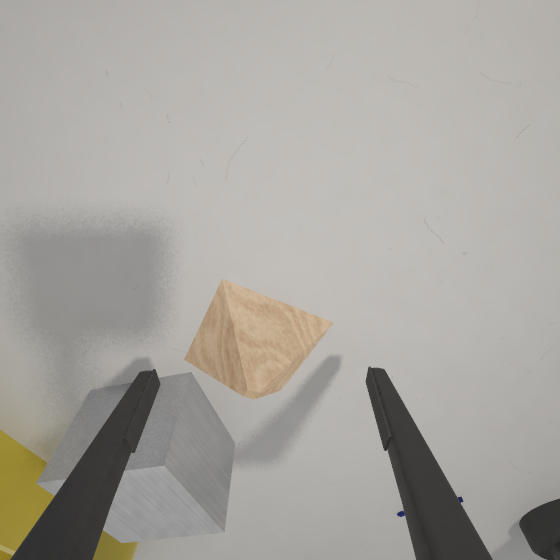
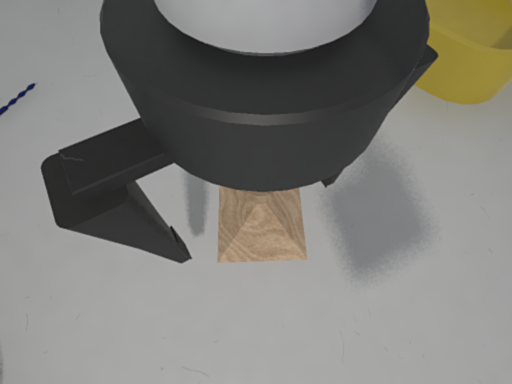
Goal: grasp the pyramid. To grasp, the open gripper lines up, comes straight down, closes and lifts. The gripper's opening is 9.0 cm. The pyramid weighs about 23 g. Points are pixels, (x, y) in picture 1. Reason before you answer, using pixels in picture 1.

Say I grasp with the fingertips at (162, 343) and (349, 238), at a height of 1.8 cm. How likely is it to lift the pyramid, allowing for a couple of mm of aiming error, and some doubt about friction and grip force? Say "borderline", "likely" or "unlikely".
Way in: clear.
Between the pads: nothing. They close 1.1 cm short of it.
Answer: unlikely
